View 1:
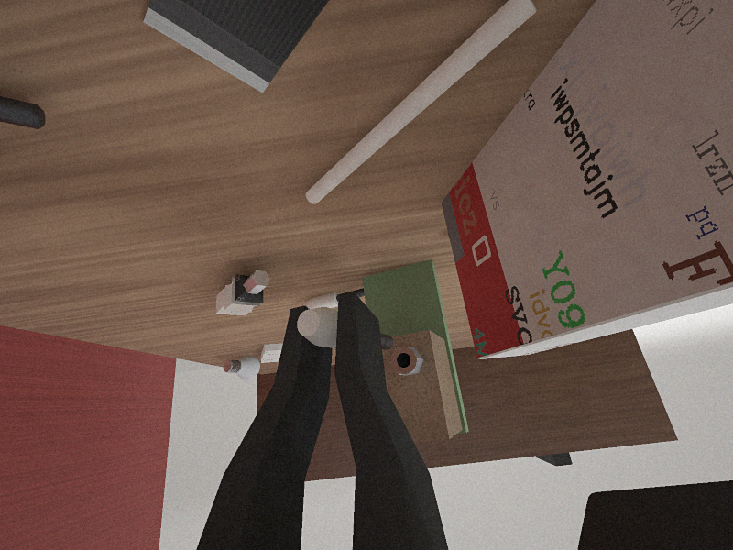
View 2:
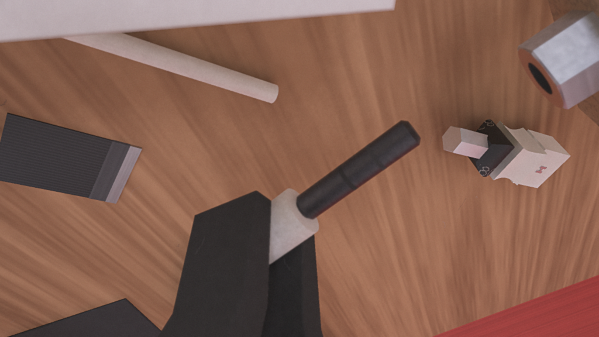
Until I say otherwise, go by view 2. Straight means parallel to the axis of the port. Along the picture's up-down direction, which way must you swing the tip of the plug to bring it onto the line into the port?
Downward
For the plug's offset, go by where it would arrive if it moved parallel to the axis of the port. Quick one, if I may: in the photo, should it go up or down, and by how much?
Down, 4.9 mm
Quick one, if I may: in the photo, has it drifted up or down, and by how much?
Up, 4.9 mm
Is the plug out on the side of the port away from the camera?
Yes
